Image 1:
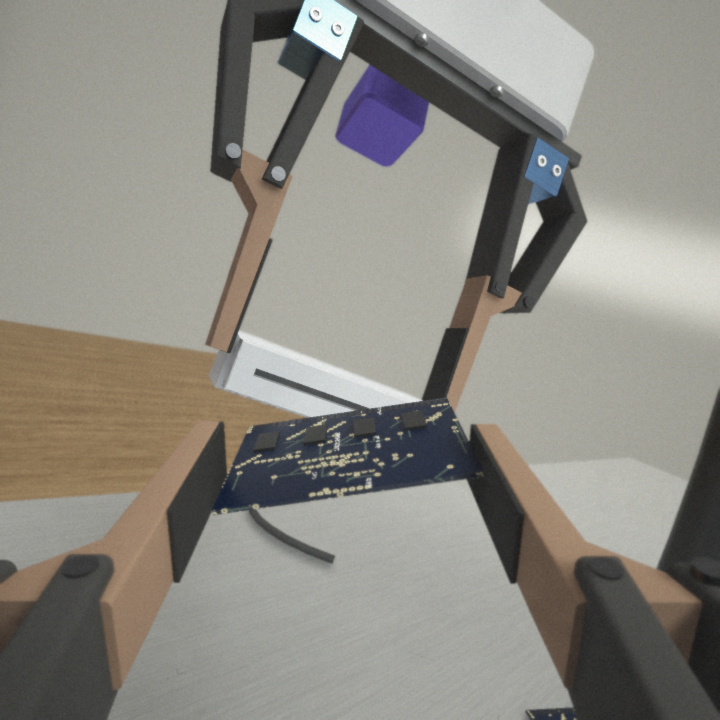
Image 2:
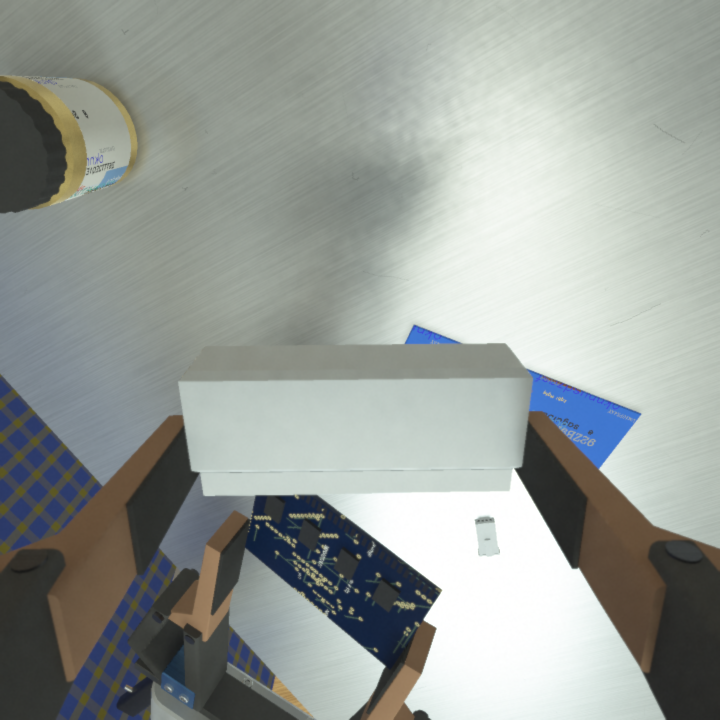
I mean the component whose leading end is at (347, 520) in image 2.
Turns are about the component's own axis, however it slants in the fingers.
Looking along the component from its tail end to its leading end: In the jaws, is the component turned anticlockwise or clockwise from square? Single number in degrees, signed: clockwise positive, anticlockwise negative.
-10
